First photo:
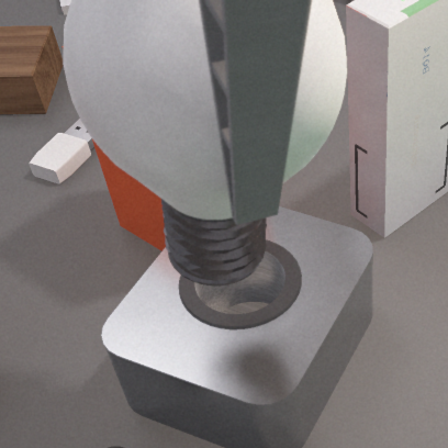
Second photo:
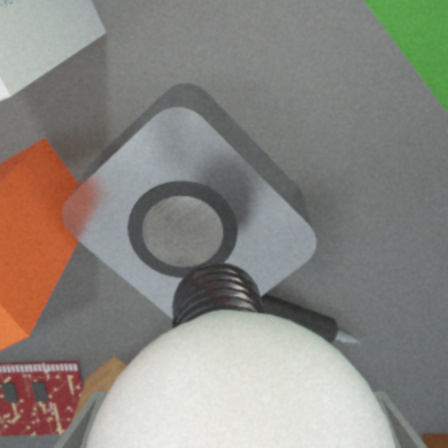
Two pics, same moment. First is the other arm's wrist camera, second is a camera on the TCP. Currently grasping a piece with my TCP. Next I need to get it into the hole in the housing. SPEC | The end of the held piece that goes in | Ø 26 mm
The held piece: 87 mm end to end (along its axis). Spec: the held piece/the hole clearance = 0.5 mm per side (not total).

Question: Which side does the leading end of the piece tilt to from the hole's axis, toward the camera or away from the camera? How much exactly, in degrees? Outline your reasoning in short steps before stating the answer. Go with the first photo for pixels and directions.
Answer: If it were straight, the piece would be seen about 45° from end-on
It's seen about 41° from end-on
Its rear end leans 45 - 41 = 4° toward the camera, so its leading end points away from the camera
Answer: away, 4 degrees
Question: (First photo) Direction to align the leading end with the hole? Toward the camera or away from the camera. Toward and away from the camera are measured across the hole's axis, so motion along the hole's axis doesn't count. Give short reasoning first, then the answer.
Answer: The first photo: leading end at [216, 250], hole at [240, 279]
The second photo: leading end at [216, 299], hole at [182, 232]
Let g be the gap along the axis, d the offset away from the first photo's camera, and s the offset to the right in the first photo
s ≈ -5.0 mm
In the first photo it looks 8.6 mm out along the axis: 0.68 g + 0.73 d + 0.01 s = 8.6
In the second photo it looks 12.9 mm across the axis (right is positive): -1.0 d = 12.9
Solving: g = 26.6 mm, d = -12.9 mm
Answer: away
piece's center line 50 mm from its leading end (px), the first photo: [211, 99]
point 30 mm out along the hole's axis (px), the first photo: [226, 205]
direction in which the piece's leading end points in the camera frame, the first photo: [-0.14, 0.59, 0.80]
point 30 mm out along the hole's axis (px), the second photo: [173, 285]
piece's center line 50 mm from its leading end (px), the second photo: [235, 432]
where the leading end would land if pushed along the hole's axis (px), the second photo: [218, 251]
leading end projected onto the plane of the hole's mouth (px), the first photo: [229, 314]
